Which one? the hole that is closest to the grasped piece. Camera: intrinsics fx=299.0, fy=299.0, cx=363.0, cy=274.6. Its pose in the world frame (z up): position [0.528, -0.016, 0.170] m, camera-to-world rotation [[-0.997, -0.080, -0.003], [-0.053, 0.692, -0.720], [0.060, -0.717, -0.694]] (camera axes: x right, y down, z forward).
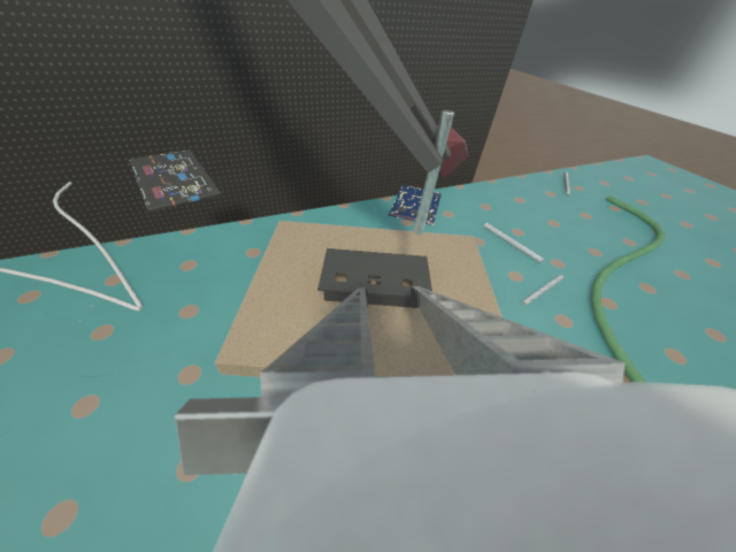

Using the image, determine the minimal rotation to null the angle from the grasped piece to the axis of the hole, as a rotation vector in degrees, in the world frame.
[-2, 1, 0]
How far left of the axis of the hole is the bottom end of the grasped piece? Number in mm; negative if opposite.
0.5
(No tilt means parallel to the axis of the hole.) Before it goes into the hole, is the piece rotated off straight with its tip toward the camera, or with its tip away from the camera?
It's rotated with its tip toward the camera.
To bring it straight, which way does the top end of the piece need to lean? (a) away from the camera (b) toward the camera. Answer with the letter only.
b
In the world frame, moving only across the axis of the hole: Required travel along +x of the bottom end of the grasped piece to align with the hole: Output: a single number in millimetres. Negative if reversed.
-0.4
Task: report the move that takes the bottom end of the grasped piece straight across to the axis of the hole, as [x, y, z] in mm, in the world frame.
[-0.4, 0.6, 0.0]
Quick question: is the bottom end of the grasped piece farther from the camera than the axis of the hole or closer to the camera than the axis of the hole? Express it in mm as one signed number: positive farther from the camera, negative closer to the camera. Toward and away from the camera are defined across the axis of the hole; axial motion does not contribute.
0.5
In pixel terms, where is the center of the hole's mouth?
[407, 282]
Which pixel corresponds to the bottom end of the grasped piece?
[417, 232]
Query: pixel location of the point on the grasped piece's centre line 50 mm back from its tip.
[439, 145]
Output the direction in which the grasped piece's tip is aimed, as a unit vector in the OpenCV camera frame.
[-0.09, 0.74, 0.66]
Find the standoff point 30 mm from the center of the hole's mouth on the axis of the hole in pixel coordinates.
[415, 248]
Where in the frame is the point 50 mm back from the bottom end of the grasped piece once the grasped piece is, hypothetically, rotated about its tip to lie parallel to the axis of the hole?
[437, 147]
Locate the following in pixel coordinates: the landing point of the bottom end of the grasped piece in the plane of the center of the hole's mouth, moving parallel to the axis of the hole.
[406, 281]
